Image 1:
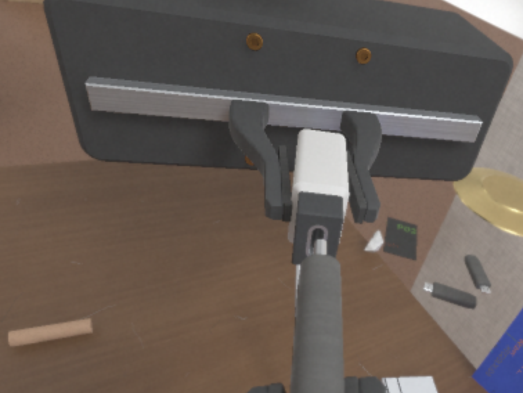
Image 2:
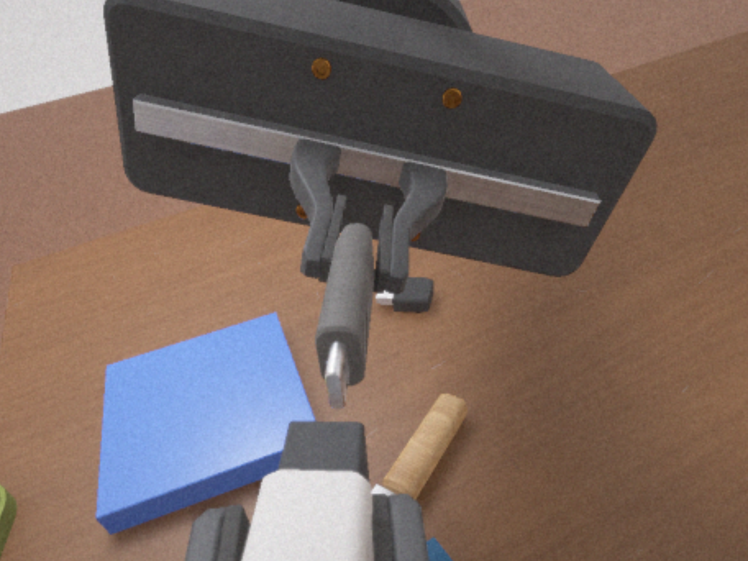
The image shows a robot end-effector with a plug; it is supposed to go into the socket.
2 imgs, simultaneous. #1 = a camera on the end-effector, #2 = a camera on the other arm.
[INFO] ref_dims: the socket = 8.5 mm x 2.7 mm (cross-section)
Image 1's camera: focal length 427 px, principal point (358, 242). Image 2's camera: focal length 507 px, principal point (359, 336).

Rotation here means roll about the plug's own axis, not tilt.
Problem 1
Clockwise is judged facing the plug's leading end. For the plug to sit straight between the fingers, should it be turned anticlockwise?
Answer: No
